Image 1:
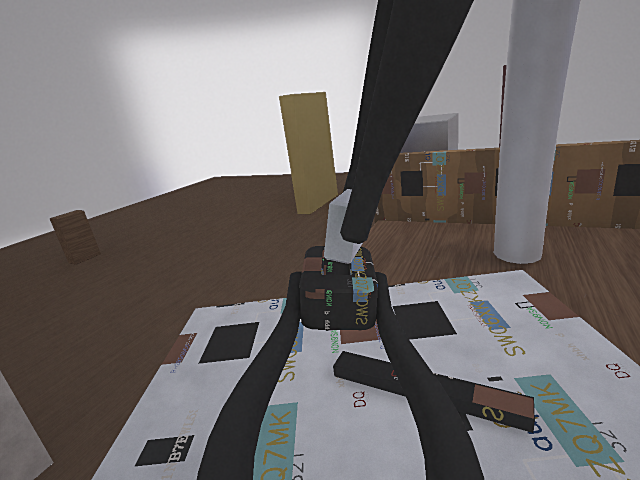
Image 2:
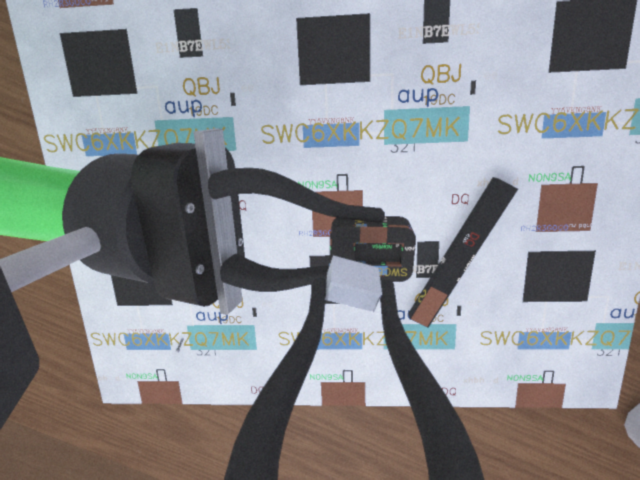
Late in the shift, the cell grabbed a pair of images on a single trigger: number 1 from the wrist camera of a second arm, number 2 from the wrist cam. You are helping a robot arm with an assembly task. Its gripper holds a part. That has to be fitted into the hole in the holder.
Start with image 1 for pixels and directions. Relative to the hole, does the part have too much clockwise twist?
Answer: Yes.
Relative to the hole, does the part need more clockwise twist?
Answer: No.
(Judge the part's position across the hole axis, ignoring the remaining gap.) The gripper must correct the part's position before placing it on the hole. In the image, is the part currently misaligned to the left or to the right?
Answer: To the right
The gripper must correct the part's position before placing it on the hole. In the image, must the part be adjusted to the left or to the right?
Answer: To the left
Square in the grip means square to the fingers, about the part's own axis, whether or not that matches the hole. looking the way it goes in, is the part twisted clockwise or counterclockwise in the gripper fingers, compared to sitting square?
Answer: clockwise
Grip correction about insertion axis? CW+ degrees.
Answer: -16°
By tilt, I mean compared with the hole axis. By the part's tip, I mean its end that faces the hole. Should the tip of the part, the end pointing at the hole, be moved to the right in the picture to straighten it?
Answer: Yes
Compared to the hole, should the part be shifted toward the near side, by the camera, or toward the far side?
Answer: Toward the far side, 11.5 mm.
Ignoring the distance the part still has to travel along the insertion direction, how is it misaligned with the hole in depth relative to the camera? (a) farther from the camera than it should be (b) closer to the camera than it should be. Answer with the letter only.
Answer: b
